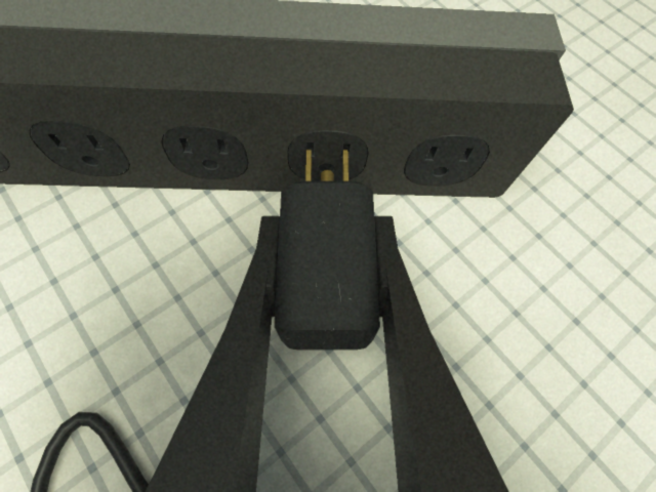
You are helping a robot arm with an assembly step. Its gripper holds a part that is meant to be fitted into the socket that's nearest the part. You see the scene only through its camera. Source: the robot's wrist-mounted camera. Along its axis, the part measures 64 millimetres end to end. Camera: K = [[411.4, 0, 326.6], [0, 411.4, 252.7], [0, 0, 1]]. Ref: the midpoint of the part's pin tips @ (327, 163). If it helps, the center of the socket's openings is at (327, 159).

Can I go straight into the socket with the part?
Not yet. Twist the part 3 deg clockwise, as seen from its tail end. Then slide it straight in.

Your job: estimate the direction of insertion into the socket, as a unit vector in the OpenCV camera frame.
[0.00, -0.92, 0.40]

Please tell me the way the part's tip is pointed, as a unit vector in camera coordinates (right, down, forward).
[0.00, -0.92, 0.40]

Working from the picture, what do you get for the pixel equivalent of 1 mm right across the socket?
2.7

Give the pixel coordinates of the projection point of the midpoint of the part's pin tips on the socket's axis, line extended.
(327, 163)

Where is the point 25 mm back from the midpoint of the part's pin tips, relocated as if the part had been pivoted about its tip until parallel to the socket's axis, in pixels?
(327, 224)

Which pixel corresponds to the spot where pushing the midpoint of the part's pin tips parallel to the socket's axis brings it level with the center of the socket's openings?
(327, 159)
